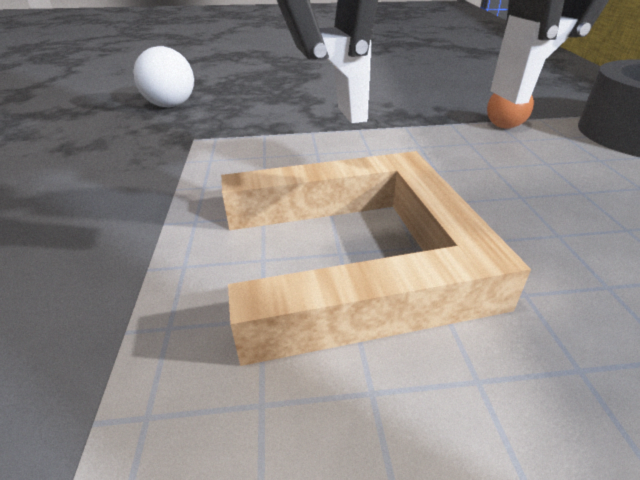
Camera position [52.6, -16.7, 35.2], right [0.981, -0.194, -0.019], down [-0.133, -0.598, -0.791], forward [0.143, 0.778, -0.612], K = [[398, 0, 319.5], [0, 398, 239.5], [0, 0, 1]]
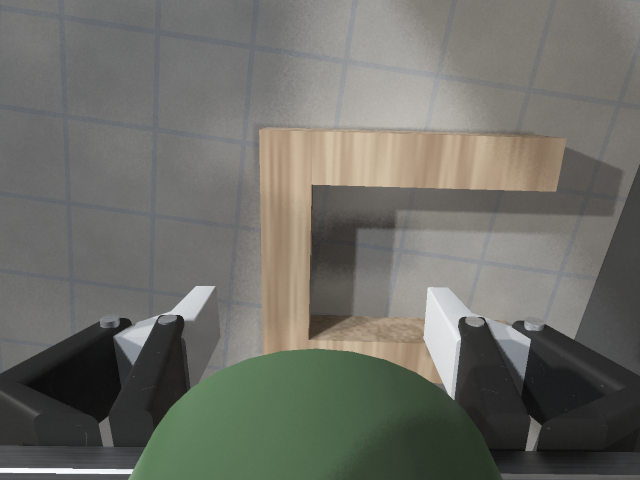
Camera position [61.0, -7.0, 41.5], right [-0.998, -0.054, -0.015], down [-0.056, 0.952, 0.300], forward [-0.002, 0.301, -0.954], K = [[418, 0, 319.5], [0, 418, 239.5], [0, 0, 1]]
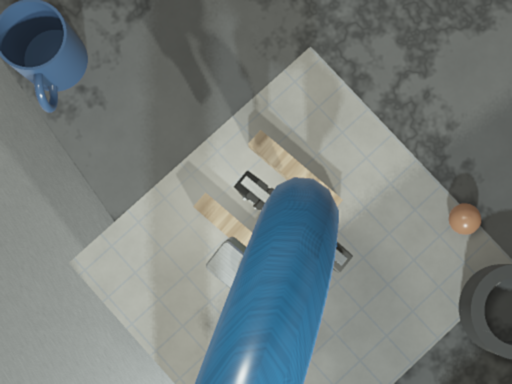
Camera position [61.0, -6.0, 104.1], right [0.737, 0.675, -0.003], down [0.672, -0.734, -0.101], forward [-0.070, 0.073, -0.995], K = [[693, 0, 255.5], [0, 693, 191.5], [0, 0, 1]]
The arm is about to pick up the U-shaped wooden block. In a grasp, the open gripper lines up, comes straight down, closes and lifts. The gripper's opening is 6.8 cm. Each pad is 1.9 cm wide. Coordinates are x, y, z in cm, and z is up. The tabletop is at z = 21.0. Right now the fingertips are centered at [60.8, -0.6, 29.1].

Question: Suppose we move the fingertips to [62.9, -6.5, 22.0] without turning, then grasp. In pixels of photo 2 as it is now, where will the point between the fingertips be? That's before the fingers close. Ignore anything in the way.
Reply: [284, 118]

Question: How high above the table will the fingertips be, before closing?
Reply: 1.0 cm

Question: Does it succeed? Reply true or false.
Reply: false

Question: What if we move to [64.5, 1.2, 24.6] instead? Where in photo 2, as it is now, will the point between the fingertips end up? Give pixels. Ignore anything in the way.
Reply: [237, 298]

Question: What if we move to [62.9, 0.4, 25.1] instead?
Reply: [273, 287]
